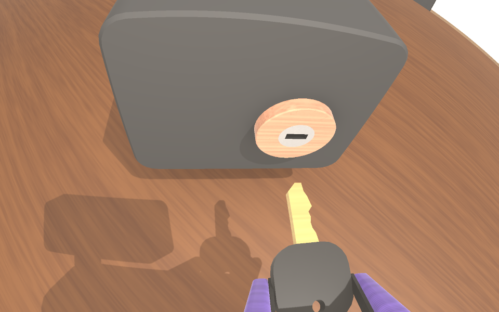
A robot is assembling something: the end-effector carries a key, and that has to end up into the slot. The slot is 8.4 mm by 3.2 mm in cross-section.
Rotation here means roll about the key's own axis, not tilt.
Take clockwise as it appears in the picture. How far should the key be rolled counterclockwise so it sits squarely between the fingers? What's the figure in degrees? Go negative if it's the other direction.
10
